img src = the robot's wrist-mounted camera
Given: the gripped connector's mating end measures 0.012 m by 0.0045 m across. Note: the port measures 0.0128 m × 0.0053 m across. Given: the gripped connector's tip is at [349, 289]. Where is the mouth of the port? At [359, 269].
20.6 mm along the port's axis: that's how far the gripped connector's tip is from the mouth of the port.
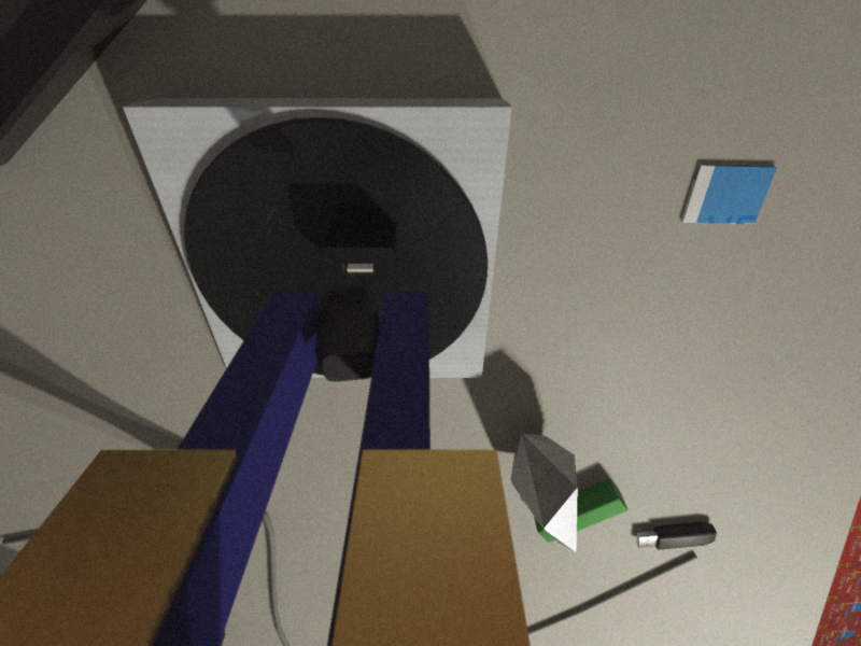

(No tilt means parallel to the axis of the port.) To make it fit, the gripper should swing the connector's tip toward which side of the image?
Right
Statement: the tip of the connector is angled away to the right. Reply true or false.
false
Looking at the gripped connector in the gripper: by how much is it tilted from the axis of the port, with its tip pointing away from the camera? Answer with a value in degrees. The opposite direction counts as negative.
14.8
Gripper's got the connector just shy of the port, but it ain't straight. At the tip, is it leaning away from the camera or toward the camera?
Away
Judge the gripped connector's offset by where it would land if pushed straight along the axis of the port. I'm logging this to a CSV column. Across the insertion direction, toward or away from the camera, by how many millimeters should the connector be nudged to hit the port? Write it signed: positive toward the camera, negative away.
-5.2
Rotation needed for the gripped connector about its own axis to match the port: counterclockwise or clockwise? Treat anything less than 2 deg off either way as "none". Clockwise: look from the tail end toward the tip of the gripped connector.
none
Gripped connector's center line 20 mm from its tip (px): [349, 314]
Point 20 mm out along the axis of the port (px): [353, 301]
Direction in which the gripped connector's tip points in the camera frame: [-0.15, -0.46, 0.88]
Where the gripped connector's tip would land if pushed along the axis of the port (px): [356, 256]
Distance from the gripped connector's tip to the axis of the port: 5.6 mm
